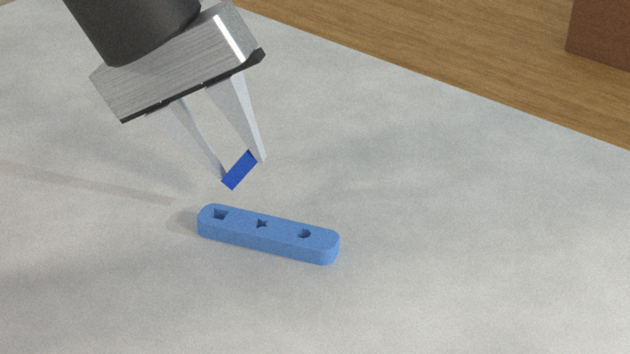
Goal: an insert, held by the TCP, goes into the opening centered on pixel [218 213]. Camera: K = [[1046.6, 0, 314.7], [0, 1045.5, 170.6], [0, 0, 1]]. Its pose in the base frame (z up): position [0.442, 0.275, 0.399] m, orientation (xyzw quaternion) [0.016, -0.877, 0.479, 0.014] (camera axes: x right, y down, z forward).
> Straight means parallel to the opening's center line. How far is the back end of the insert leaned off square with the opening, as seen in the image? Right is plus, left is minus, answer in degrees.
31.7°
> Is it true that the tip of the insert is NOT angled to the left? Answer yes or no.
no
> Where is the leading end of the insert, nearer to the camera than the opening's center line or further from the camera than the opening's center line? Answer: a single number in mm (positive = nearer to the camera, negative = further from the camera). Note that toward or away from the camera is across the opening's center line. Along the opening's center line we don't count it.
-16.4
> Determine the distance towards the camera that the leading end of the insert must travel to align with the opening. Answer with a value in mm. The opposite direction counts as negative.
16.4
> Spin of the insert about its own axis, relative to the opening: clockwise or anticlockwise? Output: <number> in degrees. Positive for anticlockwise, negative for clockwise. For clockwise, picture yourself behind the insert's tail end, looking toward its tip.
0.0
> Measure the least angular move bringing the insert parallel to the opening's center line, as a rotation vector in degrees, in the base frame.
[9, 33, 0]
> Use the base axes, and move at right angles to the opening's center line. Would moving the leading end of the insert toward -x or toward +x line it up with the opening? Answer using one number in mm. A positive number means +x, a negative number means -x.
5.5
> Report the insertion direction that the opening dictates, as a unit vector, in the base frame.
[0.00, 0.00, -1.00]
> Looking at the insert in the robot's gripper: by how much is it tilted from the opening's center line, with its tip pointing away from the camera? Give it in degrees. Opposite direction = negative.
13.1
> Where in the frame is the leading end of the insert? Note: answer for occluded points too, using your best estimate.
[229, 182]
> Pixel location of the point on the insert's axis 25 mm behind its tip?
[249, 158]
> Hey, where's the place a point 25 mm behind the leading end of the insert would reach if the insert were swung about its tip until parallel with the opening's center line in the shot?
[228, 149]
